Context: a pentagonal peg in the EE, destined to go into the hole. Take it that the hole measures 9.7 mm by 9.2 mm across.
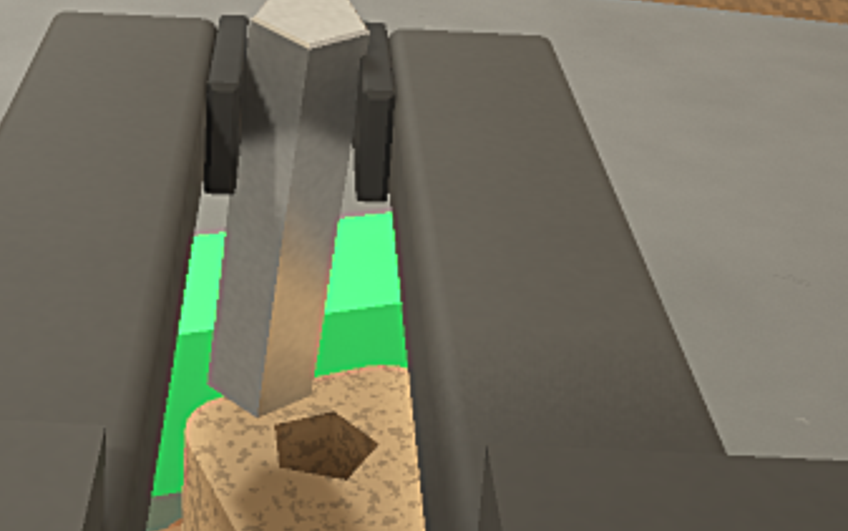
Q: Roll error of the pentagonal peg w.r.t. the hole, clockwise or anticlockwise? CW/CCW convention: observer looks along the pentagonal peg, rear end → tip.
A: clockwise
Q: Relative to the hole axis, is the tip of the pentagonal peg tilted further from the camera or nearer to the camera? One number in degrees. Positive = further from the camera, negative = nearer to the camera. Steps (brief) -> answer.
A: If it were straight, the pentagonal peg would be seen about 56° from end-on
It's seen about 46° from end-on
Its rear end leans 56 - 46 = 10° nearer to the camera, so its tip points further from the camera
Final answer: 10
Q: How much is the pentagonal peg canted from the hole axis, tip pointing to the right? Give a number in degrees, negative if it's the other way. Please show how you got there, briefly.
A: Tip at (259, 380)
30 mm back along its center line: (299, 96)
If it were straight, that would be at (275, 65)
The difference has a component of 26.9 px to the right
At about 12.29 px/mm, that's 26.9 / 12.29 = 2.2 mm
Its rear end leans asin(2.2 / 30) = 4° that way, so its tip points to the left
Final answer: -4
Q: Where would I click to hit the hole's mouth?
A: (322, 444)
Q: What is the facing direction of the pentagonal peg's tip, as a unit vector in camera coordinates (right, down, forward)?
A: [-0.12, 0.90, 0.43]
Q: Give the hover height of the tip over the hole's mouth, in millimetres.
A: 5.7 mm
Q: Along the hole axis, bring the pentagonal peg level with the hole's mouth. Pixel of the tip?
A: (256, 435)
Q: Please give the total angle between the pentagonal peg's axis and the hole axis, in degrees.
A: 10°
